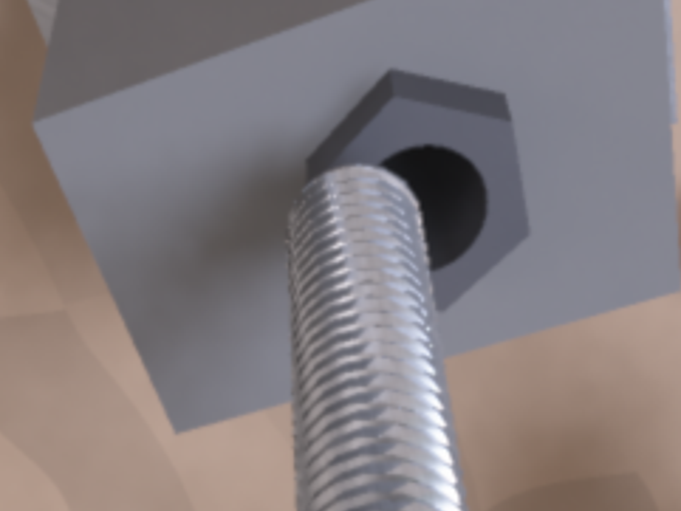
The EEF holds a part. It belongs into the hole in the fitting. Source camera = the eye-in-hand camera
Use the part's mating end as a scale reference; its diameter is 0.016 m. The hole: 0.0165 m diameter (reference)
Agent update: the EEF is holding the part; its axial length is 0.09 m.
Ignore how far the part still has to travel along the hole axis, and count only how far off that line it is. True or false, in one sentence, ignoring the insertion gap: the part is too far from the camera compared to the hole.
False, it is not too far from the camera.
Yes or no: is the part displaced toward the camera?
Yes
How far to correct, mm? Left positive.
-8 mm
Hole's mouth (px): (420, 212)
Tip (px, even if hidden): (352, 228)
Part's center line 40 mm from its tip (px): (374, 445)
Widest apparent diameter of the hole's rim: 139 px
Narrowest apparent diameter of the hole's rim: 124 px
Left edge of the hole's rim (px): (354, 225)
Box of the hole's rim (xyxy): [354, 144, 487, 274]
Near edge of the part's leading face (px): (343, 168)
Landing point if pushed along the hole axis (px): (349, 188)
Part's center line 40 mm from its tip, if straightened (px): (374, 445)
